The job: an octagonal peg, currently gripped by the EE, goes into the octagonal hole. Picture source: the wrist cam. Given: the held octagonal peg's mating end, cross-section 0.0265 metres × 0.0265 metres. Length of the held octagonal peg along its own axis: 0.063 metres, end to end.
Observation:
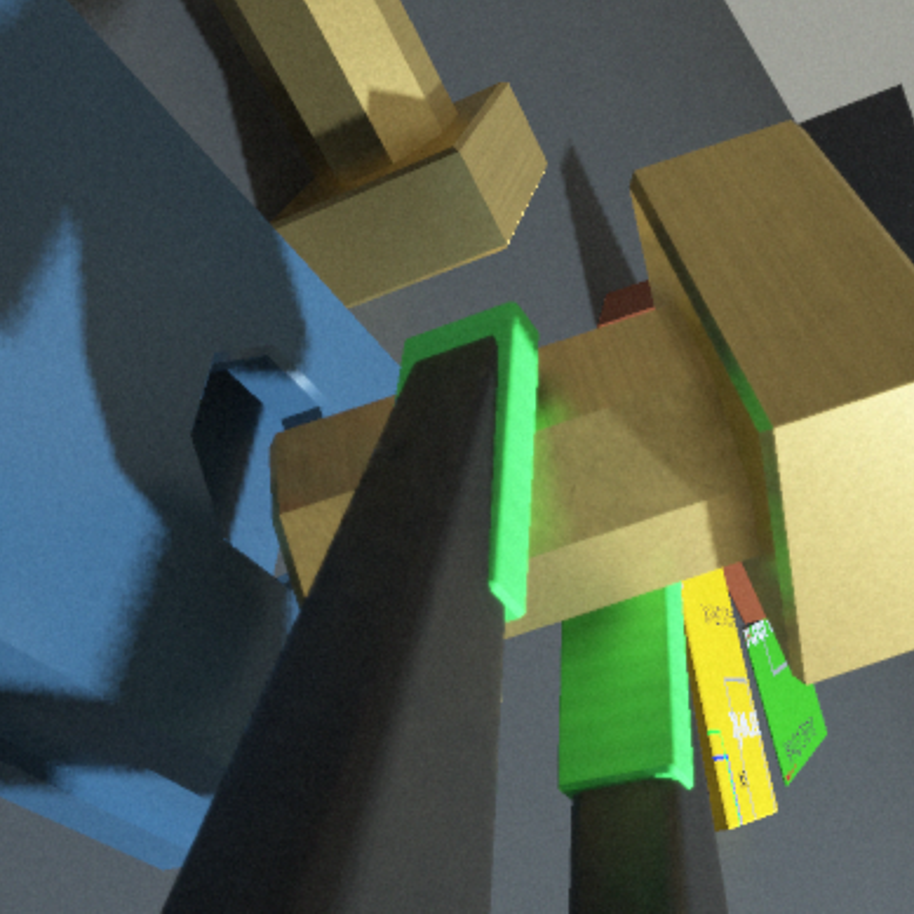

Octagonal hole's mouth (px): [281, 462]
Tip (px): [314, 556]
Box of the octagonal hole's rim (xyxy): [200, 353, 349, 577]
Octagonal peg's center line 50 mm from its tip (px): [768, 408]
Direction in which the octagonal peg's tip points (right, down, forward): [-0.95, 0.31, -0.02]
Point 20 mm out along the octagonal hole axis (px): [422, 415]
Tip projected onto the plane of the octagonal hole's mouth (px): [235, 580]
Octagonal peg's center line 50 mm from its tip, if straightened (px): [774, 423]
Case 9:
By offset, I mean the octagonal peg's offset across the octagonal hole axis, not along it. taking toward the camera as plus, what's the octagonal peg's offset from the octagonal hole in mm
+14 mm
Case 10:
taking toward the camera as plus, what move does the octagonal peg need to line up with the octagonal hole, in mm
-14 mm
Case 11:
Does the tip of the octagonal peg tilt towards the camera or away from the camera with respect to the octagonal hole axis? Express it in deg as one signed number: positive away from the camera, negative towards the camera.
-21
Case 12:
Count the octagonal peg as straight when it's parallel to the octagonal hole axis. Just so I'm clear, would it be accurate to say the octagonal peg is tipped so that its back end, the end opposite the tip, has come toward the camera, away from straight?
No
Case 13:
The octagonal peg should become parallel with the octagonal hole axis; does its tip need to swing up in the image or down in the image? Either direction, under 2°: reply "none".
none
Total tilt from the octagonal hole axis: 21°
